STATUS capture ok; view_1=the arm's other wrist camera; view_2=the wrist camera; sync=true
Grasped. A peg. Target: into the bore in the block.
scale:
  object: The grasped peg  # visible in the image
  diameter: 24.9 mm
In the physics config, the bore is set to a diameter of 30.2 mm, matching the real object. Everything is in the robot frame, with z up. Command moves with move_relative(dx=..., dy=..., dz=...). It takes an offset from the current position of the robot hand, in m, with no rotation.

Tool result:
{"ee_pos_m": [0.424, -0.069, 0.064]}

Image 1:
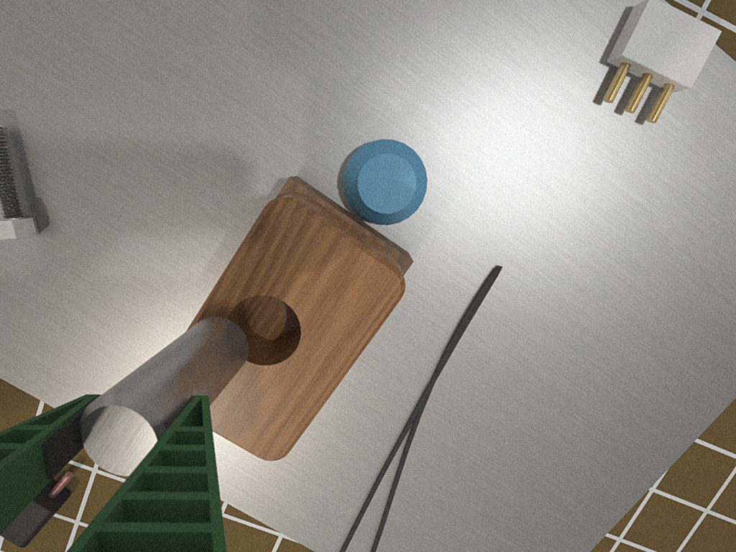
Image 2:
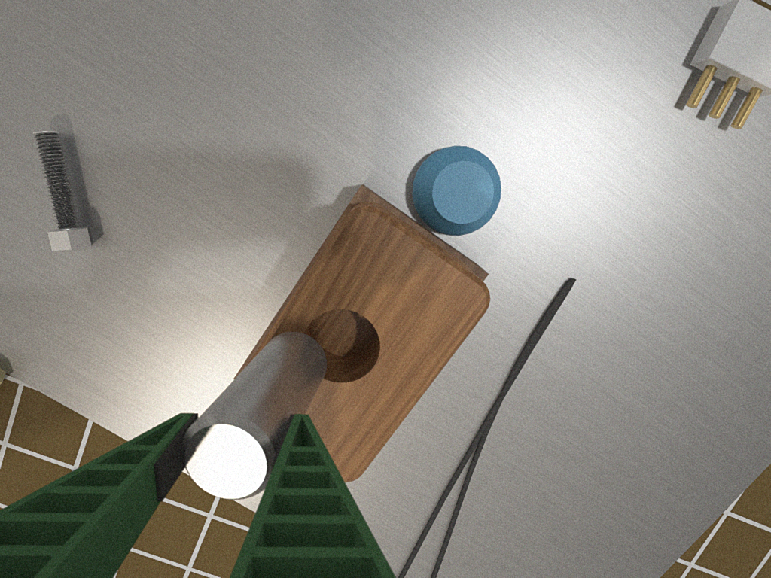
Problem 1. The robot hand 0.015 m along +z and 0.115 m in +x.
move_relative(dx=0.115, dy=0.000, dz=0.015)
